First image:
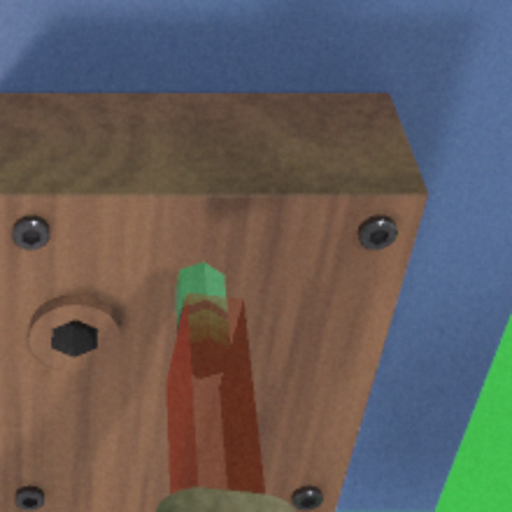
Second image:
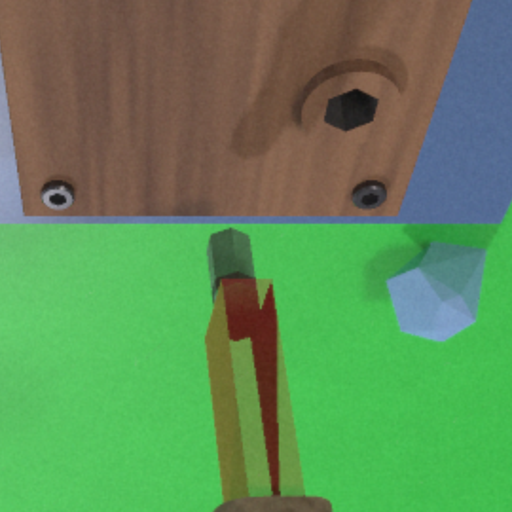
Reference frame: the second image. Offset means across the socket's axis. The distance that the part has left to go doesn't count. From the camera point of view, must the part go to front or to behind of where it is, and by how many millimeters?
To front, 14 mm
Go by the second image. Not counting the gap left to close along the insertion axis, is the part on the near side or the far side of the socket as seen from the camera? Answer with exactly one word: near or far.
far
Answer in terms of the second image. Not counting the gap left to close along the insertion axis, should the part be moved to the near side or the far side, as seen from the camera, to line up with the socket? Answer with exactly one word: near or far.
near
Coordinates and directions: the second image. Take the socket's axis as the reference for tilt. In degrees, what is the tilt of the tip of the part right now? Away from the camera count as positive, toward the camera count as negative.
-2.9°
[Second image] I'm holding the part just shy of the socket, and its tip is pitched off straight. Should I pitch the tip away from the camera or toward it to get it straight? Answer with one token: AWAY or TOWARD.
AWAY
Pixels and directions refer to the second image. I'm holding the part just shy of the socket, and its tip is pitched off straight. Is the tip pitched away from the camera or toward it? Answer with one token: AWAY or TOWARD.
TOWARD
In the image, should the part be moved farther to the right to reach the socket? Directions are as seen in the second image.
Yes
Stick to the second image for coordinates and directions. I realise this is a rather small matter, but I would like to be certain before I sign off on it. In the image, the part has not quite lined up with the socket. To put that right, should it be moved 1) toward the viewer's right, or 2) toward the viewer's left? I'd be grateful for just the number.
1
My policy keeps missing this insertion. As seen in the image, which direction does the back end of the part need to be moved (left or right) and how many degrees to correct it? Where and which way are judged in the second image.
Left, 3.0 degrees
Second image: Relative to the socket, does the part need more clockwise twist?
No.
